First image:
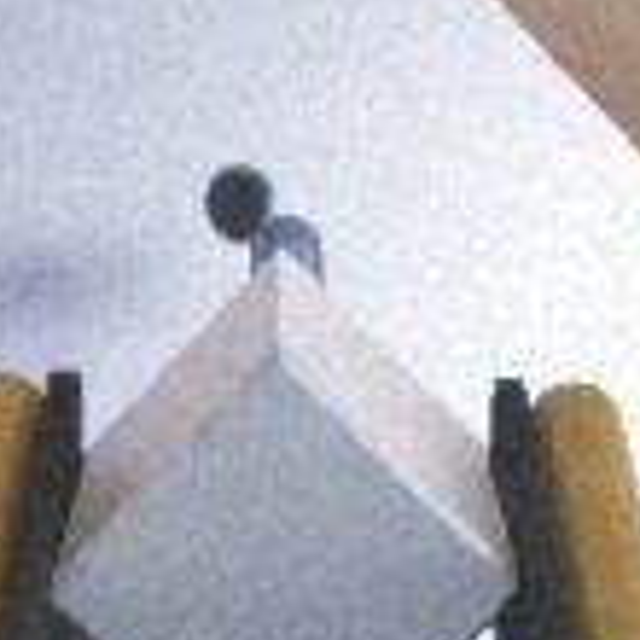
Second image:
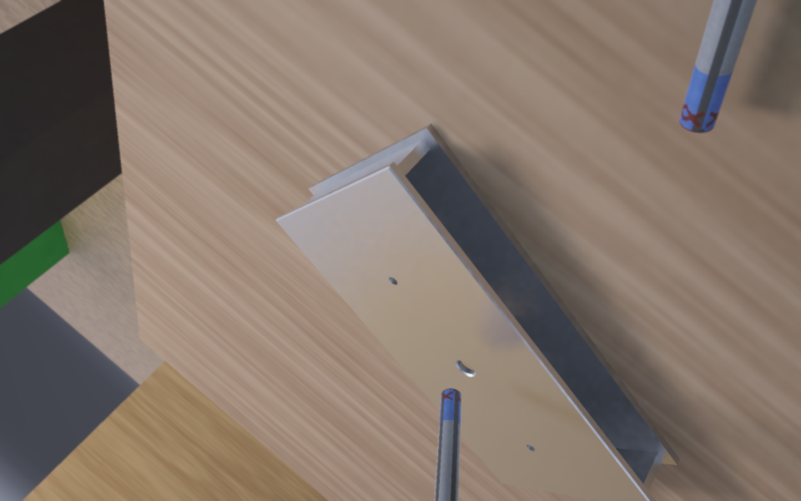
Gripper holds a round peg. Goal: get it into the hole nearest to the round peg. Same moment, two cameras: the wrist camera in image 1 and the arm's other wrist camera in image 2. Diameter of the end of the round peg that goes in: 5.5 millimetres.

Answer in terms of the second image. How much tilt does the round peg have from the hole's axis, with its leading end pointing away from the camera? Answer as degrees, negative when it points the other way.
+23
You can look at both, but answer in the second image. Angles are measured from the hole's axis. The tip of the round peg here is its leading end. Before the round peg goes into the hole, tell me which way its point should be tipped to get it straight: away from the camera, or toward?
Toward
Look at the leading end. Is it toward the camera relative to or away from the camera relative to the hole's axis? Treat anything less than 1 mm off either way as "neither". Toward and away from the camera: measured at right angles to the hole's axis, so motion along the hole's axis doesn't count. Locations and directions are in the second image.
Toward
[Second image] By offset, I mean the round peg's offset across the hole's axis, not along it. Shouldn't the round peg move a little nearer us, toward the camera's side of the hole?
No
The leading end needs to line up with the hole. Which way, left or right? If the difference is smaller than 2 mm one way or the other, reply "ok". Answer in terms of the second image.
ok
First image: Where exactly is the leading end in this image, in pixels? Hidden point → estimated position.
[287, 251]
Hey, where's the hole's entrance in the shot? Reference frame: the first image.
[241, 204]
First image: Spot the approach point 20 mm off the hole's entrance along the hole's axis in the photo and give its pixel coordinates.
[362, 177]
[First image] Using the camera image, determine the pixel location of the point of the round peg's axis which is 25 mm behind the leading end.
[286, 331]
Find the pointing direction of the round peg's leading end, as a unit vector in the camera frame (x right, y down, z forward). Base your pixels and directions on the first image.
[0.03, 0.00, 1.00]
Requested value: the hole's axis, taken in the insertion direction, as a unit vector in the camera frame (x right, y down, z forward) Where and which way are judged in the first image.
[-0.44, 0.26, 0.86]
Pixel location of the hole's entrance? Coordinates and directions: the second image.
[465, 368]
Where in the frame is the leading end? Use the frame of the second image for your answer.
[451, 395]
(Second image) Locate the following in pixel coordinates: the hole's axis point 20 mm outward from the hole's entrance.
[427, 422]
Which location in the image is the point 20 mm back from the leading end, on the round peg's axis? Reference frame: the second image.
[448, 456]
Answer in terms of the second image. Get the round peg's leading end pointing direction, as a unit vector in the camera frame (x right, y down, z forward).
[0.10, -0.57, 0.81]
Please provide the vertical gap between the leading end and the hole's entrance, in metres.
0.0117 m
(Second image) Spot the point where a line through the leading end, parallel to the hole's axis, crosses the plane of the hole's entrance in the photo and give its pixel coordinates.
[473, 364]
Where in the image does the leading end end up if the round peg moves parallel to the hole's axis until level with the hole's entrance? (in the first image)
[219, 263]
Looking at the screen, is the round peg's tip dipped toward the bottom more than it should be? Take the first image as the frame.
No
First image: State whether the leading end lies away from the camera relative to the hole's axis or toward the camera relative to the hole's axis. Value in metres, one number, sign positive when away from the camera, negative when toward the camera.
-0.0029
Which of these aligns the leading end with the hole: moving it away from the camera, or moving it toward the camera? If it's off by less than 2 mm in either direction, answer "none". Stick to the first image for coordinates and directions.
Away
